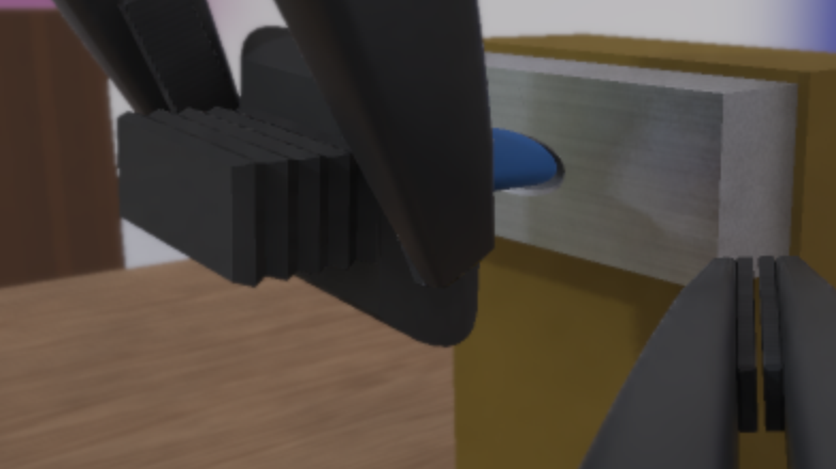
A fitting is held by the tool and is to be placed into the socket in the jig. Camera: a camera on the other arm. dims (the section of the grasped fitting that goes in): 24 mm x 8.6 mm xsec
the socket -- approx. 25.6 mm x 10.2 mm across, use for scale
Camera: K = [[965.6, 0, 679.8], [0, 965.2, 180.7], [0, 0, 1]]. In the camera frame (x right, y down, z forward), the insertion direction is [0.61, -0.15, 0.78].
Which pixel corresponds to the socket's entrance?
[513, 162]
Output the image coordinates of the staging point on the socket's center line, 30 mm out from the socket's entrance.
[381, 186]
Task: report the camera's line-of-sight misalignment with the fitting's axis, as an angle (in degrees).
51
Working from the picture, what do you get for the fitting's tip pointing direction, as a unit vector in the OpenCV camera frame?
[0.64, -0.11, 0.76]
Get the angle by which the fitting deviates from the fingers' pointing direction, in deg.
66
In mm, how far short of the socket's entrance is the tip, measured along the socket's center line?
19.2 mm
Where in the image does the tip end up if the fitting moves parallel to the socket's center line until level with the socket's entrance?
[589, 141]
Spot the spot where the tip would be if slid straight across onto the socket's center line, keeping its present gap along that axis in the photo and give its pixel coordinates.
[433, 177]
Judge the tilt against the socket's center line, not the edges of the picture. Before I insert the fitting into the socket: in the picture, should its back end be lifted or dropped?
Dropped
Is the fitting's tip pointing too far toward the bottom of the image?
Yes
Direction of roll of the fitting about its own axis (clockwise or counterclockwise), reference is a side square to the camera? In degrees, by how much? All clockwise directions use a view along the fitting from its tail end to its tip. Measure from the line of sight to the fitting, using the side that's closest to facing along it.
16 degrees clockwise
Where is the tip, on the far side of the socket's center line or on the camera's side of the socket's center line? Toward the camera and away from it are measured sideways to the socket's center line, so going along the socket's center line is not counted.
camera's side
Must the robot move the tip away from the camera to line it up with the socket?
yes
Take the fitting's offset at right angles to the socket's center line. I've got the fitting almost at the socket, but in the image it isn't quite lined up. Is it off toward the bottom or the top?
top
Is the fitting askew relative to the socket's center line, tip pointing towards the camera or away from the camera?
towards
